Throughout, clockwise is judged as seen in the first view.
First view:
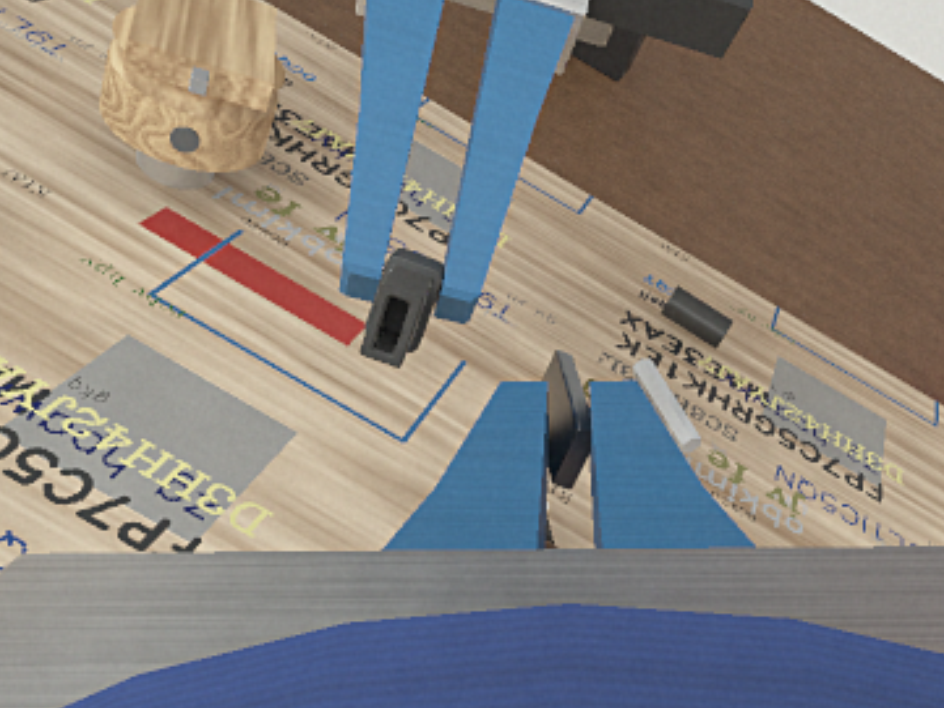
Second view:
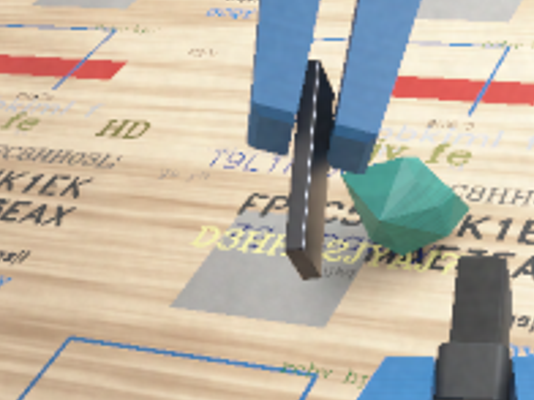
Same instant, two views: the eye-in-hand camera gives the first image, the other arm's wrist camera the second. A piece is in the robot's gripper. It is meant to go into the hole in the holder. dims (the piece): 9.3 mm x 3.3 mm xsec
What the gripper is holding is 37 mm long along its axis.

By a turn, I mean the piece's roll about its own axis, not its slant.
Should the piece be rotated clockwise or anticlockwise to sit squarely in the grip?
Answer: Anticlockwise
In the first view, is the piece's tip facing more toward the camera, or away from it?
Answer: Away
